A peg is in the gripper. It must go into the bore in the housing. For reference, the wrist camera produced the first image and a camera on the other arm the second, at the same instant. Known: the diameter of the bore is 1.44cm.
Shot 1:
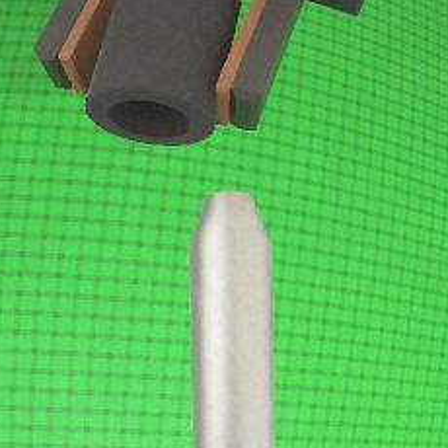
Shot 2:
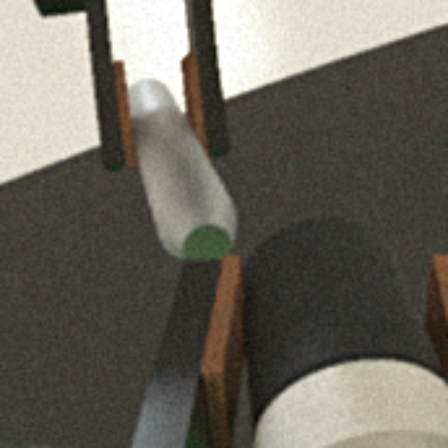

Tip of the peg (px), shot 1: (228, 198)
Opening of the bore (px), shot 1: (148, 119)
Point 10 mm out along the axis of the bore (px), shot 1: (137, 171)
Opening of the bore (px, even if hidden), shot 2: (319, 286)
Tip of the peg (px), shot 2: (207, 246)
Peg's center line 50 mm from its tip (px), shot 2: (164, 143)
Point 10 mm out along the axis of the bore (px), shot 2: (310, 248)
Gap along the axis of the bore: 12.5 mm
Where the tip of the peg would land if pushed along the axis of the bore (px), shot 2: (208, 293)
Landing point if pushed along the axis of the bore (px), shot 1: (241, 131)
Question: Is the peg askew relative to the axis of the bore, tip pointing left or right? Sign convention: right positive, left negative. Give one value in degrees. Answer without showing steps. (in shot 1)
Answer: -11
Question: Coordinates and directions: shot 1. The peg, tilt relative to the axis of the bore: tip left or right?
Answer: Left
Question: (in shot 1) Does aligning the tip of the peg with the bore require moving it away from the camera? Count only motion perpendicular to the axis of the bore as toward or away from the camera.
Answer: Yes
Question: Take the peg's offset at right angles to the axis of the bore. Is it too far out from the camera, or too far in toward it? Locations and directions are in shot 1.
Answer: Too far in toward the camera, 2.1 mm.
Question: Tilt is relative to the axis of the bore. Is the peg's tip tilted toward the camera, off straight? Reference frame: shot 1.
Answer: Yes.
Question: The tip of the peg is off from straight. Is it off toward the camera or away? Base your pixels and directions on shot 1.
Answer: toward
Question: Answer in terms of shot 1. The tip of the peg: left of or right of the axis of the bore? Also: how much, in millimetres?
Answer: Right, 15.5 mm
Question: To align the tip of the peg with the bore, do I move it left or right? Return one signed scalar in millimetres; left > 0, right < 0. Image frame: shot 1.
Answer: +15.5
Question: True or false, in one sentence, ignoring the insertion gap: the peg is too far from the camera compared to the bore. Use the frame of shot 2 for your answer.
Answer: False, it is not too far from the camera.
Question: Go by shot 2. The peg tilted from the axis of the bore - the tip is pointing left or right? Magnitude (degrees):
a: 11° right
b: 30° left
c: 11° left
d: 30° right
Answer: a
